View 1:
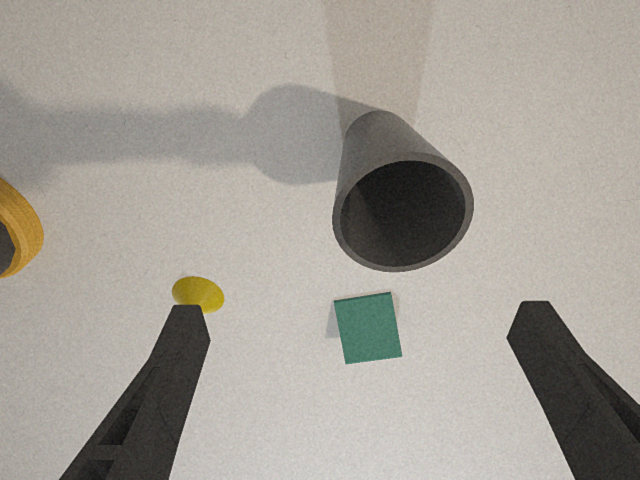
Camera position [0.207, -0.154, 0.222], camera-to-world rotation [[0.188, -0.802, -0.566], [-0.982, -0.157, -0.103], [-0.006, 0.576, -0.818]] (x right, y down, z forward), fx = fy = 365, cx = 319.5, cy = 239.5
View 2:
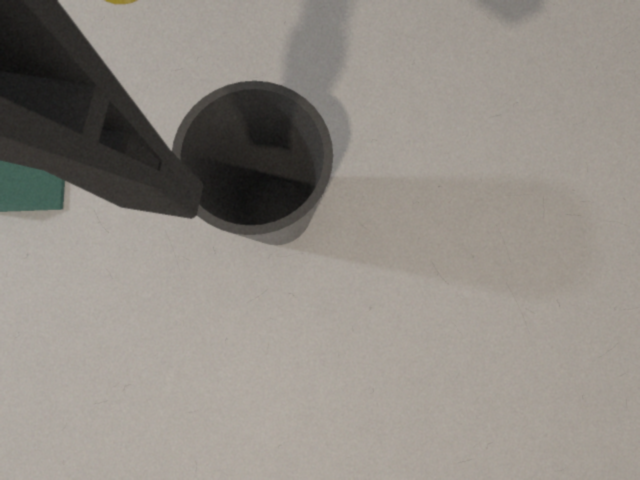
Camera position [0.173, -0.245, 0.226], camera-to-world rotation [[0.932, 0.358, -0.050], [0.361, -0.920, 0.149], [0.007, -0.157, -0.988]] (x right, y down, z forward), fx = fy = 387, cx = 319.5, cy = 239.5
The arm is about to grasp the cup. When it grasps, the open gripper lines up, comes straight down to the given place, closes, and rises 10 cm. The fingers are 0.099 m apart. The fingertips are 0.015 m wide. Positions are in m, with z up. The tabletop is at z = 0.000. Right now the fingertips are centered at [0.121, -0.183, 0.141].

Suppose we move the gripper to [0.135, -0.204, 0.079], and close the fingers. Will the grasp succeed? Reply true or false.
true

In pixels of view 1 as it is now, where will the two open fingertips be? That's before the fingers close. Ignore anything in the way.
[291, 203] and [514, 200]

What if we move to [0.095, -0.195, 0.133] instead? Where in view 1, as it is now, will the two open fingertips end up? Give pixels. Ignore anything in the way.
[242, 356] and [499, 354]

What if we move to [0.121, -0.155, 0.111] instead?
[154, 255] and [412, 252]
